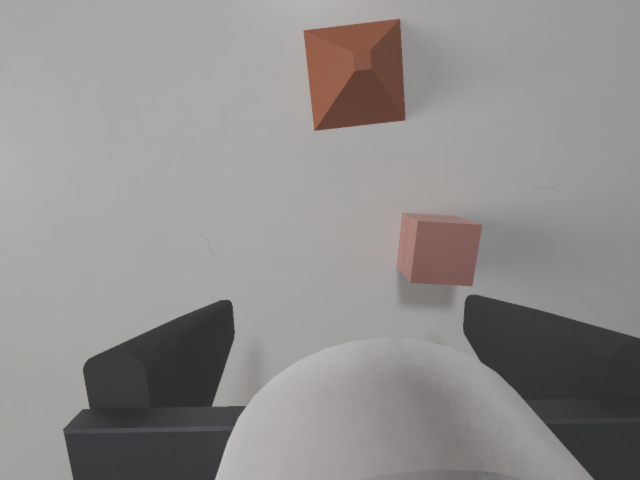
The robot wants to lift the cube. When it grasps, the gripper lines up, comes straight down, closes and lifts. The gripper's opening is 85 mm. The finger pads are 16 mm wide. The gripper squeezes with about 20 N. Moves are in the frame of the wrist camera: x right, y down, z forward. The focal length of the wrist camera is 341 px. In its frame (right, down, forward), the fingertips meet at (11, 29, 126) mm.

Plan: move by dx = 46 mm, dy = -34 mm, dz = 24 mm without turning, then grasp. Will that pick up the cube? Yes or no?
Yes

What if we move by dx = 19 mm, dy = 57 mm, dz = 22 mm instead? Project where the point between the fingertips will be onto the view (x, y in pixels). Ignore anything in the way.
(387, 436)

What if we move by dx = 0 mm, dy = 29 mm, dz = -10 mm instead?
(351, 407)

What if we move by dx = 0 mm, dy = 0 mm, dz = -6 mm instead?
(350, 321)

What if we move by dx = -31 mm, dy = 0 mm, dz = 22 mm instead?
(272, 305)

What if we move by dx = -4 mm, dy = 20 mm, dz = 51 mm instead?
(332, 334)

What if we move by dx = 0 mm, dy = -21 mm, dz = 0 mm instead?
(348, 260)

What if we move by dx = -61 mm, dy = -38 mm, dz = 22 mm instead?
(204, 217)
